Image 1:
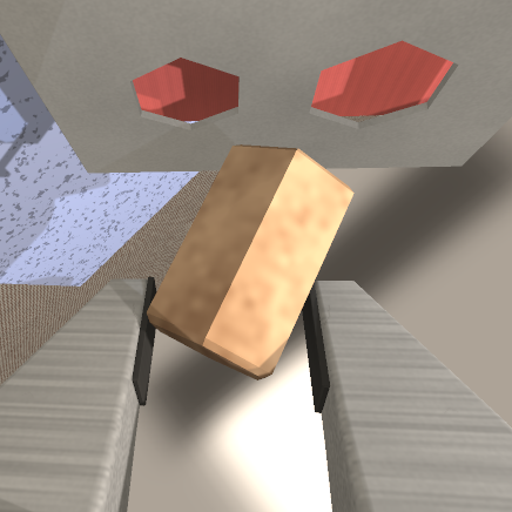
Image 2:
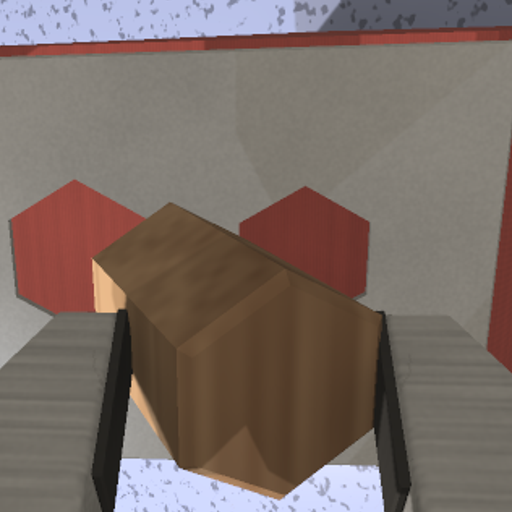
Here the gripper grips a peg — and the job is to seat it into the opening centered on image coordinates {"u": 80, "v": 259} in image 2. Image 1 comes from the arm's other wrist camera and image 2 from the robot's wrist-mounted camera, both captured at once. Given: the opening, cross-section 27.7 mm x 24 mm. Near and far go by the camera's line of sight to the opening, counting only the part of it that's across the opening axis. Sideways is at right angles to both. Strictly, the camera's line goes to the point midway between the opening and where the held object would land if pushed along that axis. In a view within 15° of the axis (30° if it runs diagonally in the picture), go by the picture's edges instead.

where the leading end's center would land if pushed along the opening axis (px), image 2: (180, 255)
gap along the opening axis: 18.3 mm
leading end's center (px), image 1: (289, 179)
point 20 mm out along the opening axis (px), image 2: (51, 297)
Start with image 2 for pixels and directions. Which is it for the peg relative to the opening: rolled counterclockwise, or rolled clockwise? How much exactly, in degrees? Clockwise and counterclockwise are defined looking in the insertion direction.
0 degrees
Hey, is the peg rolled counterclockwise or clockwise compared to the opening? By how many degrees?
0 degrees
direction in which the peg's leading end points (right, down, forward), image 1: [0.45, -0.88, 0.18]
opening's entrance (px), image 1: (377, 91)
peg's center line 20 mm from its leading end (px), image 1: (245, 270)
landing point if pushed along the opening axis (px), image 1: (287, 96)
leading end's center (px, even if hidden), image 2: (169, 290)
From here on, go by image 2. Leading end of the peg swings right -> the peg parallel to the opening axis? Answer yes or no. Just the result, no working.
yes
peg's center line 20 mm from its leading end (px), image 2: (223, 338)
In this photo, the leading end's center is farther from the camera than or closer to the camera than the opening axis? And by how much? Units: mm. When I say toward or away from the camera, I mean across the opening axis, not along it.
9.0 mm closer
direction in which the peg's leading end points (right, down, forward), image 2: [-0.31, -0.31, 0.90]
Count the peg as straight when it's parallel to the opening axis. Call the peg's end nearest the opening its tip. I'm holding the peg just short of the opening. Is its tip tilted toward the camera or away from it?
Away from the camera.
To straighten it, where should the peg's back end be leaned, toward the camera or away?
It should be leaned away from the camera.
